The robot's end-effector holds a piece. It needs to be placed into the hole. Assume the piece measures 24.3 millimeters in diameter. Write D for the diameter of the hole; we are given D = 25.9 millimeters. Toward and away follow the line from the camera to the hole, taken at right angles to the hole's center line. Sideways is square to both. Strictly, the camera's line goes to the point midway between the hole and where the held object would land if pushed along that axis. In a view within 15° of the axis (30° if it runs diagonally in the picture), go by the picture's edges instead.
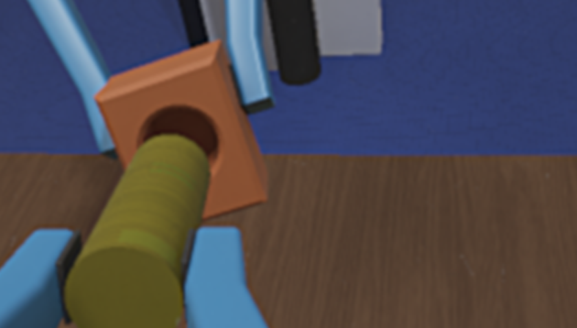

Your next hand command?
It's lined up and straight, so push it straight in.
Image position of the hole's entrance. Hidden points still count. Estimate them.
(180, 147)
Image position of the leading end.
(170, 173)
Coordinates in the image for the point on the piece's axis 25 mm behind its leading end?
(159, 205)
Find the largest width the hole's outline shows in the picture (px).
78 px
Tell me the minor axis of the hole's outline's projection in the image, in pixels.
73 px
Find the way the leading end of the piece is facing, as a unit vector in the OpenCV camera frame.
[0.04, -0.38, 0.93]
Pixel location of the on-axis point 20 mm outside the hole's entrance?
(173, 167)
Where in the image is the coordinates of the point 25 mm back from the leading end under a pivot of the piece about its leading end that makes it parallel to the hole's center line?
(159, 205)
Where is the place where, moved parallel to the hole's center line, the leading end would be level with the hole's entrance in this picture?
(180, 147)
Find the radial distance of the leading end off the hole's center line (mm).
0 mm
